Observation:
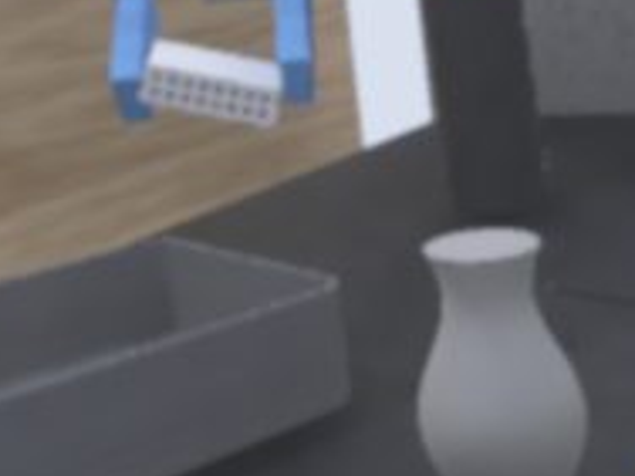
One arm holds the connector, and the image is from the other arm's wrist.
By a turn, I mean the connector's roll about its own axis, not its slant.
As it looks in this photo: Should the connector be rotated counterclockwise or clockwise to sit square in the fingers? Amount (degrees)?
18 degrees counterclockwise
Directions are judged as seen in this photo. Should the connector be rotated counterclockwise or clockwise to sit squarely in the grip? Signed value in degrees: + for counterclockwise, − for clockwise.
18
